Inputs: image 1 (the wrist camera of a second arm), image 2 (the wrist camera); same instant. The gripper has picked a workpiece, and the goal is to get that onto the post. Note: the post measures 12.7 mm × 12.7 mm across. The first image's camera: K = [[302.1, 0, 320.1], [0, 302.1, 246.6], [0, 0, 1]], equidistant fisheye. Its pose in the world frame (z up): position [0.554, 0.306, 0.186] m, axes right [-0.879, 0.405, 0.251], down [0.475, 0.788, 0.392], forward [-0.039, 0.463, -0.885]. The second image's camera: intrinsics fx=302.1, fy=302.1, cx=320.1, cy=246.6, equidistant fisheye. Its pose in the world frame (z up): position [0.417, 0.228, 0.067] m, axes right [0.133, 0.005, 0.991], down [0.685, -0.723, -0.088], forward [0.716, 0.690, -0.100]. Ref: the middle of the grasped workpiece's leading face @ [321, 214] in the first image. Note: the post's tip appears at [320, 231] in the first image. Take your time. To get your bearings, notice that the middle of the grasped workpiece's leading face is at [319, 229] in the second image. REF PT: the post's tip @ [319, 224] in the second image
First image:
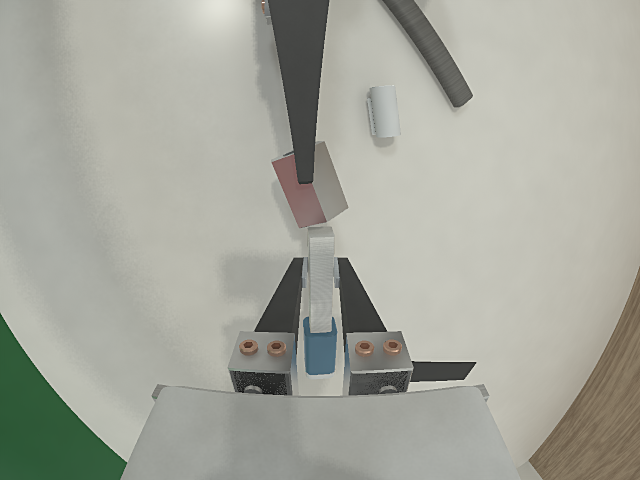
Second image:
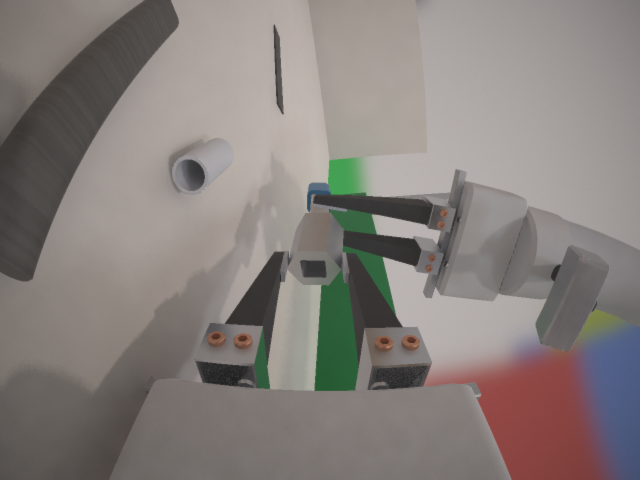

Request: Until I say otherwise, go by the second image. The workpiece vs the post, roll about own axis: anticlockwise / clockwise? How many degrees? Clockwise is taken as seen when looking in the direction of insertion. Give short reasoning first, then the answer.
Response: Across its leading end, its midline runs from [297, 229] to [342, 229]
Matched to the post, that would run from [297, 227] to [342, 230]
So it's rolled about 5° anticlockwise
So: Anticlockwise, 5 degrees
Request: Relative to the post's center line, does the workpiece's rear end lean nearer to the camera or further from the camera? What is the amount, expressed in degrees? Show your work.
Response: Leading end at [319, 229]
30 mm back along its center line: [314, 264]
If it were straight, that would be at [319, 247]
The difference has a component of 18.0 px further from the camera
At about 1.75 px/mm, that's 18.0 / 1.75 = 10.3 mm
Its rear end leans asin(10.3 / 30) = 20° that way, so its leading end points nearer to the camera
So: Further, 20 degrees
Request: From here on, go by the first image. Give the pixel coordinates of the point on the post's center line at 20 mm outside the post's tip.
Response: [321, 194]
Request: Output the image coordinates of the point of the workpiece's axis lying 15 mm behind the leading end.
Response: [310, 186]
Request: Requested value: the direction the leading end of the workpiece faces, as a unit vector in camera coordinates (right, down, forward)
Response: [0.35, 0.85, 0.39]
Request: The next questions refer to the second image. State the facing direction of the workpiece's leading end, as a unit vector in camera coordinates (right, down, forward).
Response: [0.09, -0.67, 0.74]
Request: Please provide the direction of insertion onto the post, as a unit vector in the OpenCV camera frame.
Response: [-0.01, -0.37, 0.93]
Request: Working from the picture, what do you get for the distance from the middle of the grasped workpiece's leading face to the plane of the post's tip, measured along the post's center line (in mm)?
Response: 9.5 mm
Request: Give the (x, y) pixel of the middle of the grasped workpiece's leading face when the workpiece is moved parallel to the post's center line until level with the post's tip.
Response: [319, 224]
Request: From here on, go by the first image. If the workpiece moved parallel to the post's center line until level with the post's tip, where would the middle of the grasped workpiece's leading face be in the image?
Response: [321, 231]
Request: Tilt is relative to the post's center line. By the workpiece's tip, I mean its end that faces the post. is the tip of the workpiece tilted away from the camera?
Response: no
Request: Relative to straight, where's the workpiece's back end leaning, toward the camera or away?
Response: It's leaning away from the camera.
